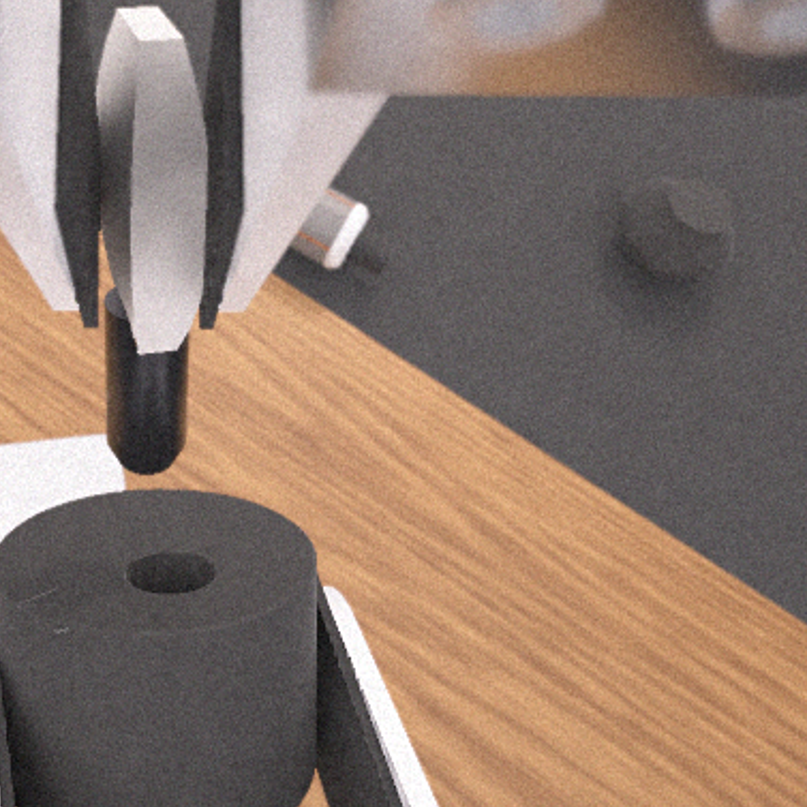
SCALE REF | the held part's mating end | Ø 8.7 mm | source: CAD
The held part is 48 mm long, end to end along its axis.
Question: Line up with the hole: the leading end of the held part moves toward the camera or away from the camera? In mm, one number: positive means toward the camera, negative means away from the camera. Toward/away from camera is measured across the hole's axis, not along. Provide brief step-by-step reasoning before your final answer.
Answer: Leading end at (146, 457), hole at (170, 571)
Gap along the axis ≈ 12.3 mm
Pushed straight in, it lands at (149, 562)
Its miss has a component of 10.2 px away from the camera
Scale that way ≈ 4.11 px/mm
Offset = 10.2 / 4.11 = 2.5 mm
Answer: 2.5
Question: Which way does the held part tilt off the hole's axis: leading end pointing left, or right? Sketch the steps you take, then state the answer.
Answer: Leading end at (146, 457)
30 mm back along its center line: (147, 210)
If it were straight, that would be at (139, 184)
The difference has a component of 8.6 px right
At about 9.97 px/mm, that's 8.6 / 9.97 = 0.9 mm
Its tail end leans asin(0.9 / 30) = 2° that way, so its leading end points left
Answer: Left
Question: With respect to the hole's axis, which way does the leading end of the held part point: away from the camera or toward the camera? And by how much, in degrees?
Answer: Away, 18°
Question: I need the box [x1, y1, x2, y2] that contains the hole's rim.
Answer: [125, 552, 215, 593]
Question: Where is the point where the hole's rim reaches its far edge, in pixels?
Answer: (169, 551)
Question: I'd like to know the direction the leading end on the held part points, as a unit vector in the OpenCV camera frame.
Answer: [-0.01, 0.87, 0.49]
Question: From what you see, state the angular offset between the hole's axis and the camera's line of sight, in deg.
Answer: 64°
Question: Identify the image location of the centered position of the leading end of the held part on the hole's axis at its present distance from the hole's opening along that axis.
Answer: (168, 465)
